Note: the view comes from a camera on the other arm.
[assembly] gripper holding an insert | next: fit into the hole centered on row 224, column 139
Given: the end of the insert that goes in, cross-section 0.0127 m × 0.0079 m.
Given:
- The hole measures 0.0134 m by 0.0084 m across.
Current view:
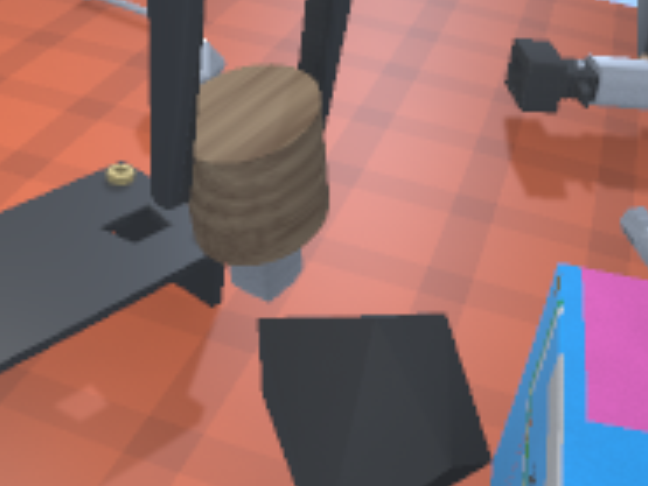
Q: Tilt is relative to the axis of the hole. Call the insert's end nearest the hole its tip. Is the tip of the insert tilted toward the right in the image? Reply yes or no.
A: yes
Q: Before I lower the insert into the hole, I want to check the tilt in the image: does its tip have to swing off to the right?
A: No
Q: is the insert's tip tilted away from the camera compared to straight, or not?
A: yes
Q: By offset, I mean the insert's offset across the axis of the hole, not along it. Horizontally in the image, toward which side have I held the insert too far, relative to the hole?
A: The right.
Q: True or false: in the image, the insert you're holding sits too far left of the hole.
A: False
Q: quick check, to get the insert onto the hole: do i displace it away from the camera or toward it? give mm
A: away from the camera, 20.3 mm
